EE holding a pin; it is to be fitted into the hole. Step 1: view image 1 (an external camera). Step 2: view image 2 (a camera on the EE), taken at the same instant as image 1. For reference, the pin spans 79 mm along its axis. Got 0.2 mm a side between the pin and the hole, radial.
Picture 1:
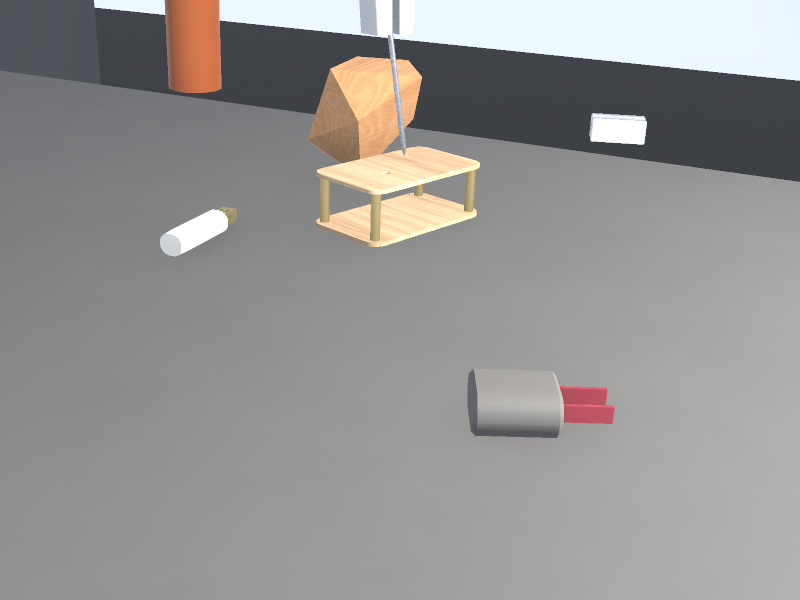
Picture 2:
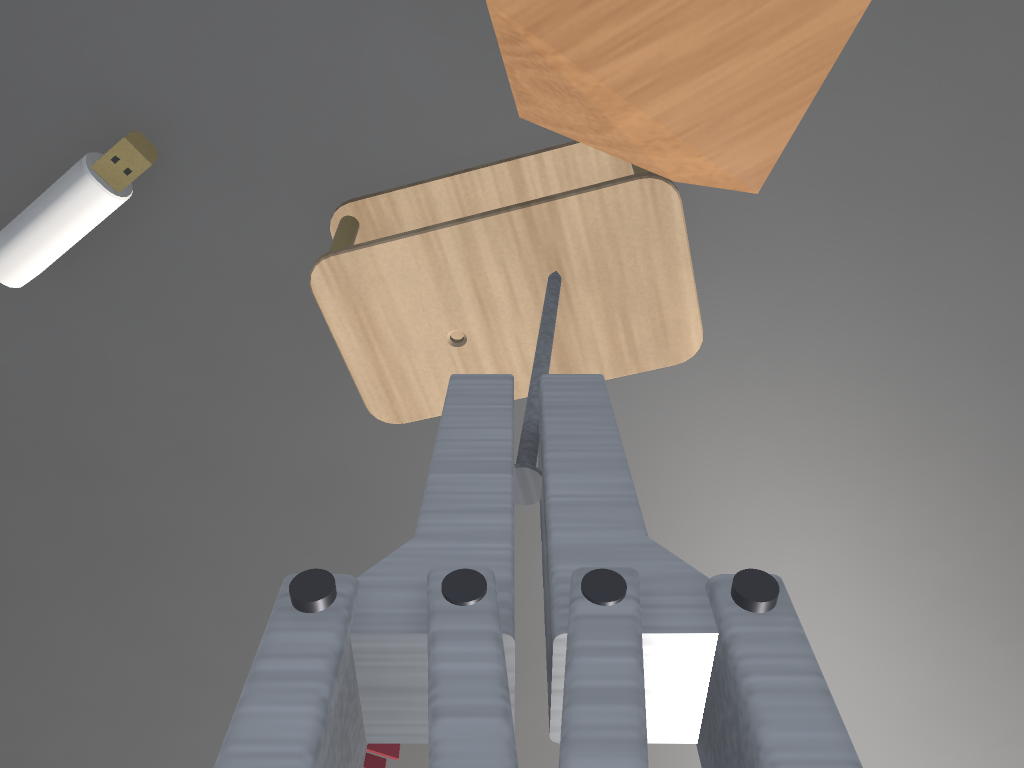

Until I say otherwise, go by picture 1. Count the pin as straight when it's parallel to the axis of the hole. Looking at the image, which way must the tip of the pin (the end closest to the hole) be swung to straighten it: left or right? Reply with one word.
left
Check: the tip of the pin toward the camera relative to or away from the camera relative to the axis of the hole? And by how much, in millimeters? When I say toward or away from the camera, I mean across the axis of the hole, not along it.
away, 27.7 mm
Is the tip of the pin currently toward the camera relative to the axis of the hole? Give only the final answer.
no
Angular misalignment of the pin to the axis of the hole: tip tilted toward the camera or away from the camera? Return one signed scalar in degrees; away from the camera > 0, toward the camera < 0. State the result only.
-3
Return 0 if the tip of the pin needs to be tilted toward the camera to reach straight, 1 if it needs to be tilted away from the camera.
1
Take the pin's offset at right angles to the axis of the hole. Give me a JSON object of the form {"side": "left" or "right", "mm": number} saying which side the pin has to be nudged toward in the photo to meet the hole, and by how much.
{"side": "left", "mm": 9.6}
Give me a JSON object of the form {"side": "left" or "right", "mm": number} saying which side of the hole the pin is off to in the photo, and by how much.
{"side": "right", "mm": 9.6}
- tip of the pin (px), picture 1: [404, 155]
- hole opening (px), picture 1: [385, 172]
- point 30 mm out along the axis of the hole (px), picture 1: [387, 115]
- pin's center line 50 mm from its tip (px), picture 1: [393, 62]
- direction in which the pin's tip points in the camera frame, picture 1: [0.12, 0.93, 0.34]
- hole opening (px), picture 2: [456, 338]
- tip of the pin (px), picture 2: [556, 271]
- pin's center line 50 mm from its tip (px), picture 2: [538, 382]
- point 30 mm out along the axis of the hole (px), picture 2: [449, 418]
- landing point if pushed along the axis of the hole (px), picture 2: [555, 267]
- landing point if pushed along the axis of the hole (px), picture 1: [404, 159]
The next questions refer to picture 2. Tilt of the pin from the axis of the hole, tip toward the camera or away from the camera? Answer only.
away
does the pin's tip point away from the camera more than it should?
yes
